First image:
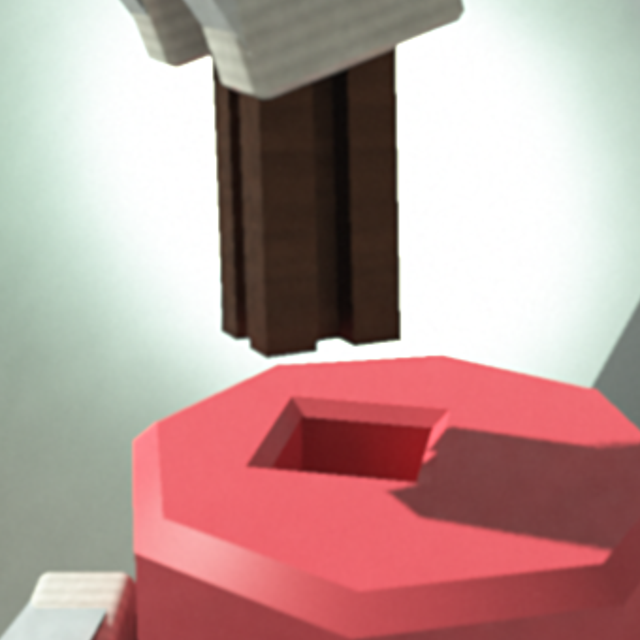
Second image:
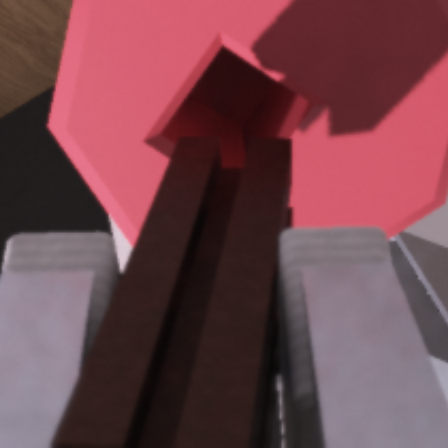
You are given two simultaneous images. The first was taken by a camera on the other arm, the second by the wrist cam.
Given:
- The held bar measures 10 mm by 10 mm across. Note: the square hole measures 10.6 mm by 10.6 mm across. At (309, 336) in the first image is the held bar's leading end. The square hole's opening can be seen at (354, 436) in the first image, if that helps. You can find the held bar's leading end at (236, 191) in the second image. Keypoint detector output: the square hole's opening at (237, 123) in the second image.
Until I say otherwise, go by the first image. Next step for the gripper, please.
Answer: Tilt the held bar's back end 2 deg to the right and 7 deg nearer to the camera, pivoting on its tip. Roll it 35 deg clockwise, as seen from its back end. Shift the held bar 3 mm to the right and 1 mm further from the camera. Then slide it straight in.
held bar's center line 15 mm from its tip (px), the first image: (303, 126)
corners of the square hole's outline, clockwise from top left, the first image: (302, 402), (434, 413), (414, 475), (265, 461)
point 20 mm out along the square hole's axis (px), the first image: (358, 172)
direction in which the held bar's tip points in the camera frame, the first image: [0.02, 0.99, 0.12]
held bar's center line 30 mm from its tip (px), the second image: (194, 362)
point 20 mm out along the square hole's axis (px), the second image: (248, 207)
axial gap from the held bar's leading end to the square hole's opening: 8 mm
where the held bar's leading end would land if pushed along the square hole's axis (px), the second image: (232, 158)
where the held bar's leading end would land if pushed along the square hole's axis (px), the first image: (308, 441)
